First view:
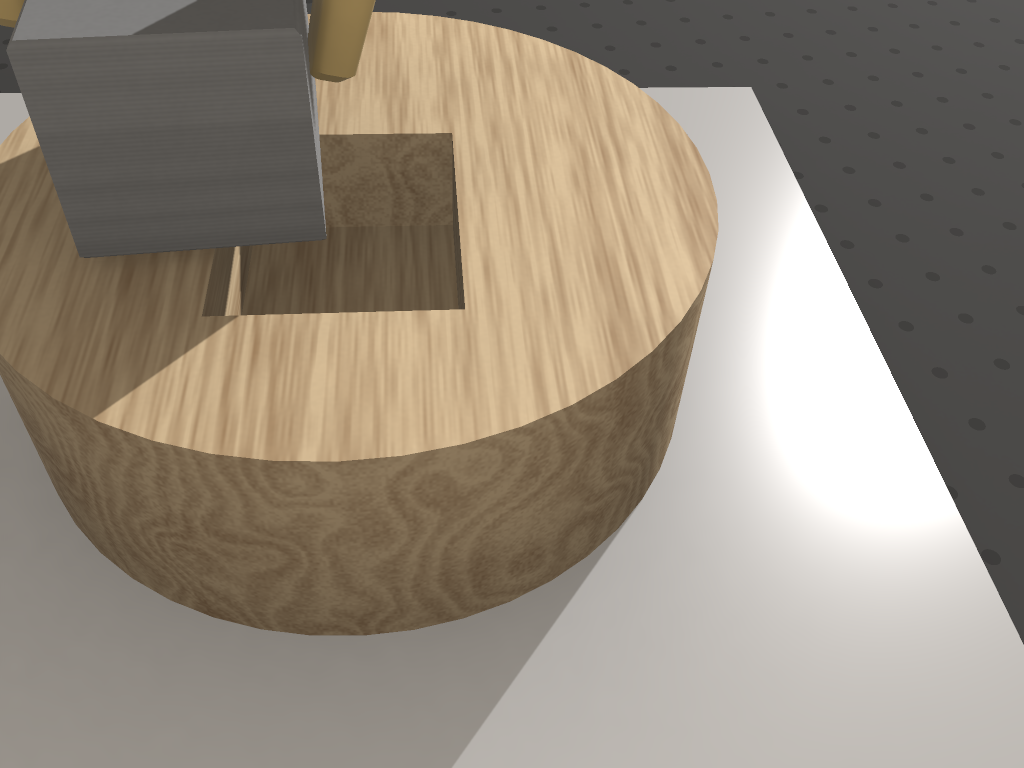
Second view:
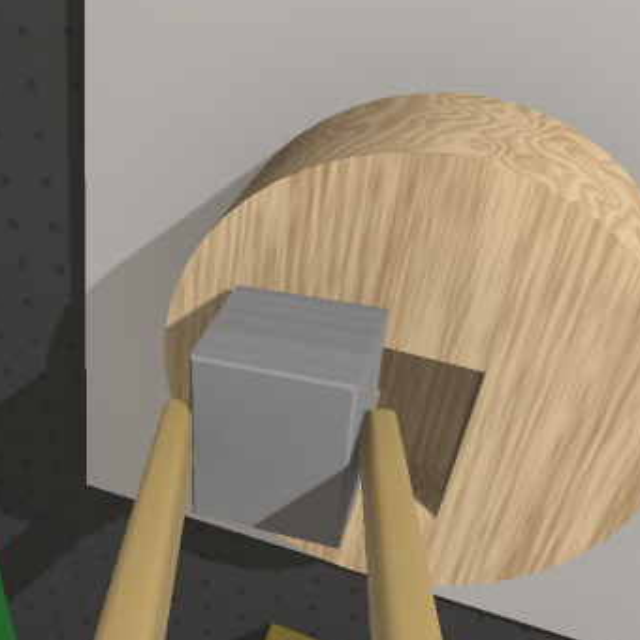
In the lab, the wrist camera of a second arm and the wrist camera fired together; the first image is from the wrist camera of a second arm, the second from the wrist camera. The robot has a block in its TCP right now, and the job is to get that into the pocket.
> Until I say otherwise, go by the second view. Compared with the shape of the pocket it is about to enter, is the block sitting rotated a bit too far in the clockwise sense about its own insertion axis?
No
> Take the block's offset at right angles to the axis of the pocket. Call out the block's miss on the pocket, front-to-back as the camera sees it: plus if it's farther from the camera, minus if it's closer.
-7.6 mm
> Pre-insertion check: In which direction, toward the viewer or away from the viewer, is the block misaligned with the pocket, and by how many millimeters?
Toward the viewer, 7.6 mm
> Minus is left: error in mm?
-20.4 mm
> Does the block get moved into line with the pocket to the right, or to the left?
right
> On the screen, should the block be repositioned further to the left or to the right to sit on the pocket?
It should be repositioned further to the right.
